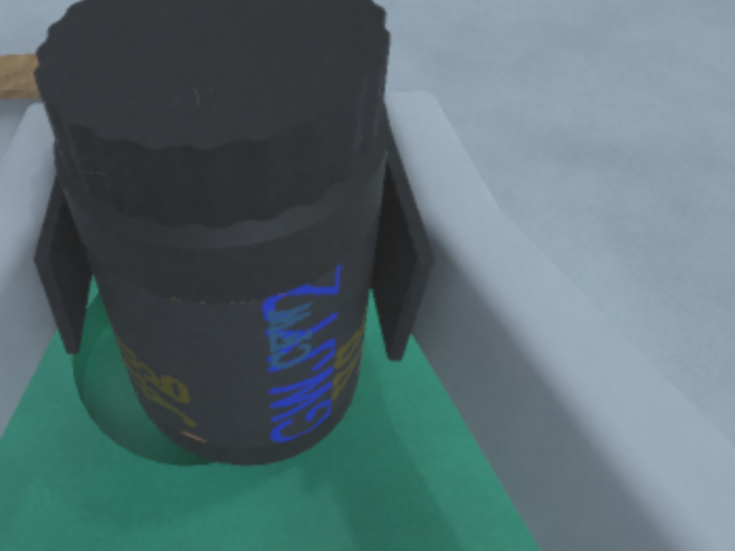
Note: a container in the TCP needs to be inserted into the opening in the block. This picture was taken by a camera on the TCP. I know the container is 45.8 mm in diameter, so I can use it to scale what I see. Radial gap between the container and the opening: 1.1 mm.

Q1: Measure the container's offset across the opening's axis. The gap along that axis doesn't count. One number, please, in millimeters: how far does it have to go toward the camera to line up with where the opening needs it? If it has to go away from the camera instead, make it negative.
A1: -2 mm
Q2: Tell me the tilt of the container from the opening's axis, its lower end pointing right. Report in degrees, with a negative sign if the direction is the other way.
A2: 3
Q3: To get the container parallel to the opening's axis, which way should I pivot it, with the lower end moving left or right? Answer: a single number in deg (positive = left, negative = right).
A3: 3
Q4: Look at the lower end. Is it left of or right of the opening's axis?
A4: Right
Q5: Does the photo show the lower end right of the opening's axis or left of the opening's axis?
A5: Right
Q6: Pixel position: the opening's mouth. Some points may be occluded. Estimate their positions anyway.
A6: (185,344)
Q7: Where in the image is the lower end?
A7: (240,351)
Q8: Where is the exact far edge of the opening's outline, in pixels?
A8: (183,253)
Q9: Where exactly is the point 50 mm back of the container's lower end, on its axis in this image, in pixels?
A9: (220,177)
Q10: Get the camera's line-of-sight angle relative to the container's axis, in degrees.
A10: 30°
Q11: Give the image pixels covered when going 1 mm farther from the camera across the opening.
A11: 4.3
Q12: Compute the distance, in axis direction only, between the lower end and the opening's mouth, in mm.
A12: 1 mm
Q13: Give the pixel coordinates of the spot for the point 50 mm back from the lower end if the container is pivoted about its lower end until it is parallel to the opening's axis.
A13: (240,176)
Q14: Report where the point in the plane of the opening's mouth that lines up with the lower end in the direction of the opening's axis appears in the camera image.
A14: (240,354)
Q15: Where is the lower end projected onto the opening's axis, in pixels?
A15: (185,341)
